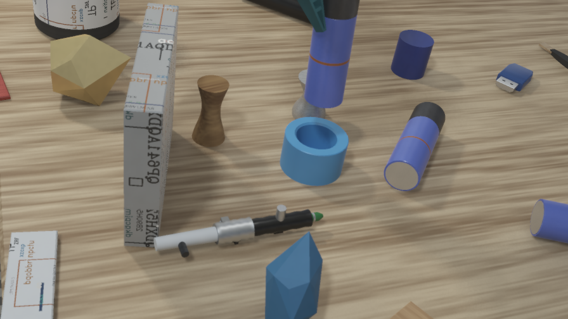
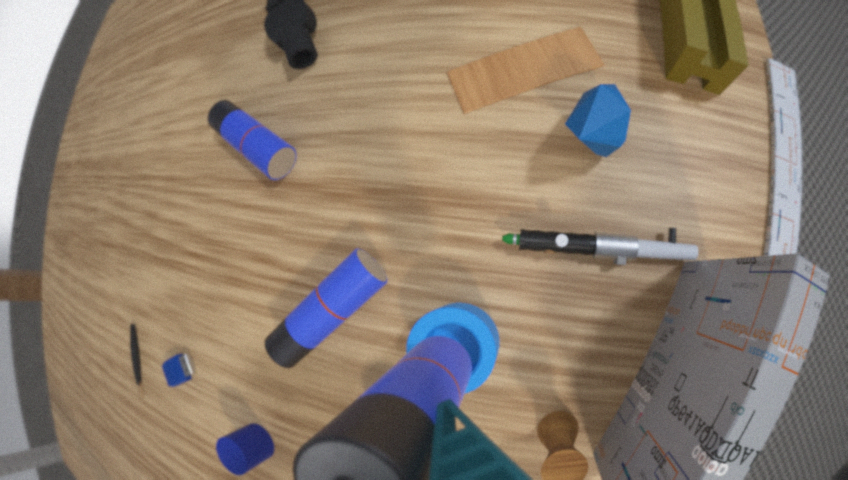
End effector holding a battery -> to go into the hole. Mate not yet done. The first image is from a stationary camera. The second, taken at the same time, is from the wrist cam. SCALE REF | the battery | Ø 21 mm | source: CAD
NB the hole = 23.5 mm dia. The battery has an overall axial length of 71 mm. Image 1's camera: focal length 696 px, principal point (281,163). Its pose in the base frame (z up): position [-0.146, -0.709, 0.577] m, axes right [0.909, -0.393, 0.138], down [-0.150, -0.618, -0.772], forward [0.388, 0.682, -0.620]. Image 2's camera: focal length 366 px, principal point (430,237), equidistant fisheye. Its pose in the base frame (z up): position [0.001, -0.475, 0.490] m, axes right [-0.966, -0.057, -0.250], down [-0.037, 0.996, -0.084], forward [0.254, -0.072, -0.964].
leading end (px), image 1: (323,98)
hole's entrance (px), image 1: (317,135)
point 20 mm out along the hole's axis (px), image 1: (323,106)
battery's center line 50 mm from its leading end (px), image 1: (336,12)
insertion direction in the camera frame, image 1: [-0.14, 0.77, 0.62]
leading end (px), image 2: (439,366)
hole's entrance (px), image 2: (449,352)
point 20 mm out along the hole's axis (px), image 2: (438,365)
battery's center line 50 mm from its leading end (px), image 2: (390,438)
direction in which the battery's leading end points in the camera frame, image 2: [0.22, 0.04, 0.97]
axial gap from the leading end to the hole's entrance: 26.6 mm
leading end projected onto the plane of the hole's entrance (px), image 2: (455,349)
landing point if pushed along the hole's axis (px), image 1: (315,137)
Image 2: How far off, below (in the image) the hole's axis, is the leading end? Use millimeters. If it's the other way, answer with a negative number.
-1.4
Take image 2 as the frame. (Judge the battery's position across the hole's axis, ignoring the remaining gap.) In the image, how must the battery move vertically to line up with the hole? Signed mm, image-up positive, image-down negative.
-1.4 mm
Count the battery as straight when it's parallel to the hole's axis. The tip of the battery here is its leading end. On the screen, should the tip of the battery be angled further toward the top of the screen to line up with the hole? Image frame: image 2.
No
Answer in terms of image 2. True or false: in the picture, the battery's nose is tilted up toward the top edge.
True
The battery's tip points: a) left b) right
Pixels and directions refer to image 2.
a
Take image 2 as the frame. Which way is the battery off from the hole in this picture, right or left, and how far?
Right, 2.1 mm
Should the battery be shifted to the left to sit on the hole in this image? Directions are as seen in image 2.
Yes
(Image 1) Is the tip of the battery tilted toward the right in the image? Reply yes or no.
yes
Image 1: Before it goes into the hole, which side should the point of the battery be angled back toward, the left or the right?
It should be angled back toward the left.
